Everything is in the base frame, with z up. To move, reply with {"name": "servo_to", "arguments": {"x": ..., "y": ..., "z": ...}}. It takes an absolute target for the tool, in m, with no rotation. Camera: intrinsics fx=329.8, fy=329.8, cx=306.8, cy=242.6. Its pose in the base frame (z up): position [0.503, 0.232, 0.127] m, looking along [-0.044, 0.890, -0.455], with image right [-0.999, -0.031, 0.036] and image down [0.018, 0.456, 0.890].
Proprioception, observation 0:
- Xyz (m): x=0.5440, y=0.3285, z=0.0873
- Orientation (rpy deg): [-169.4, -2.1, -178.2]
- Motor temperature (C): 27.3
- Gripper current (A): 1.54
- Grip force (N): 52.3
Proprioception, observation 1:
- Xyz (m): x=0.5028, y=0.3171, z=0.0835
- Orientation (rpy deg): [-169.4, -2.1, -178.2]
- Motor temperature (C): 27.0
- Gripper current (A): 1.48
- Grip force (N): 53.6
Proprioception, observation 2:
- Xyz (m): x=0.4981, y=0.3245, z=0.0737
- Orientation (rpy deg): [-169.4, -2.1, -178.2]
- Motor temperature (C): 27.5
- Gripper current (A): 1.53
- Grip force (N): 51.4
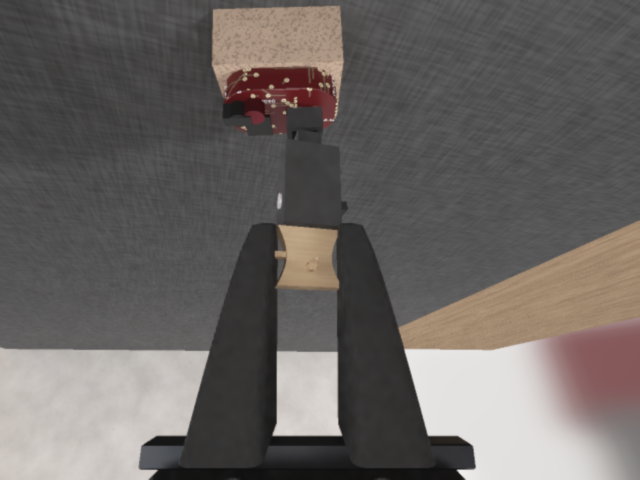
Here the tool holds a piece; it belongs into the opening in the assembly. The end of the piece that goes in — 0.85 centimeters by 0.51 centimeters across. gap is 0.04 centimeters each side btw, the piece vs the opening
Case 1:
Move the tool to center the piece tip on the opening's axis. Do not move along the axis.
{"name": "servo_to", "arguments": {"x": 0.4989, "y": 0.3278, "z": 0.0731}}

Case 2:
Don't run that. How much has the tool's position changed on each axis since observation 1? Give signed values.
x=-0.0047, y=0.0074, z=-0.0098
